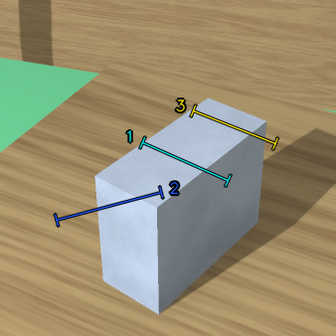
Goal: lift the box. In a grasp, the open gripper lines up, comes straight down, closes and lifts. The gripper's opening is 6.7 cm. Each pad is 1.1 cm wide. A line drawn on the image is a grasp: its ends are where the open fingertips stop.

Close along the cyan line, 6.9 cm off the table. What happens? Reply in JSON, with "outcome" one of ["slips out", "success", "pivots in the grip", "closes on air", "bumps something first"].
{"outcome": "success"}
